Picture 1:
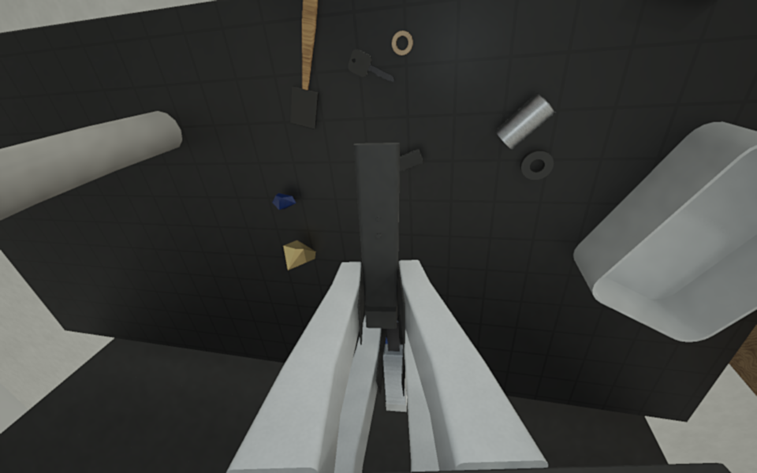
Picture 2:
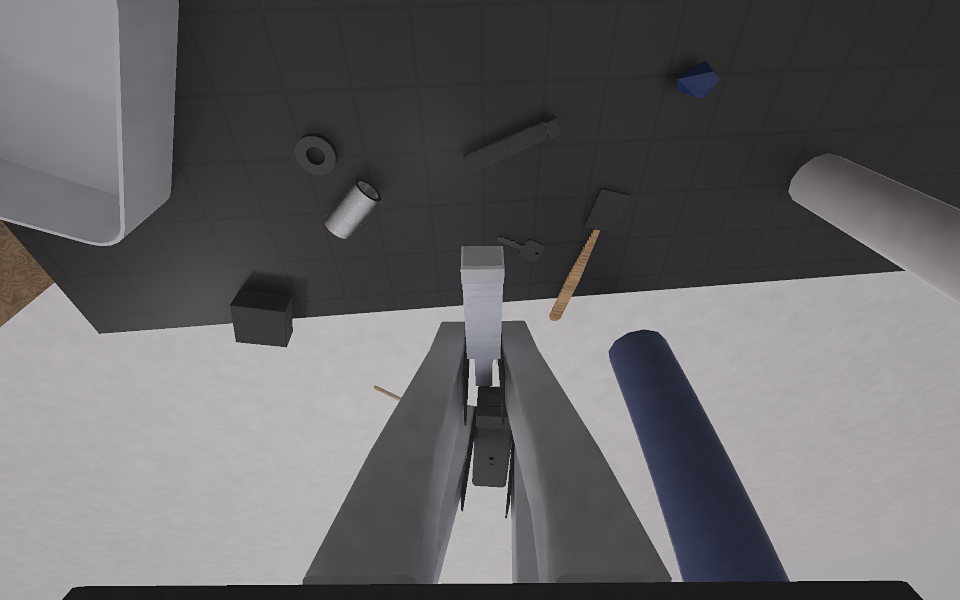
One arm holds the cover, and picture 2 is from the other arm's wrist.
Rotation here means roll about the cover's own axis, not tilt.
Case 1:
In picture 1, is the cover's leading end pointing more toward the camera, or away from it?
away

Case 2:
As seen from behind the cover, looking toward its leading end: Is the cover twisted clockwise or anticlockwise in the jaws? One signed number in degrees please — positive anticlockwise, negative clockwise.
-5

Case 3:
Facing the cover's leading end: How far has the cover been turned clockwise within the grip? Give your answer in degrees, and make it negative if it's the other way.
-5

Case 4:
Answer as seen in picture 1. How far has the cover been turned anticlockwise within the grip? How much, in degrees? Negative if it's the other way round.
-5
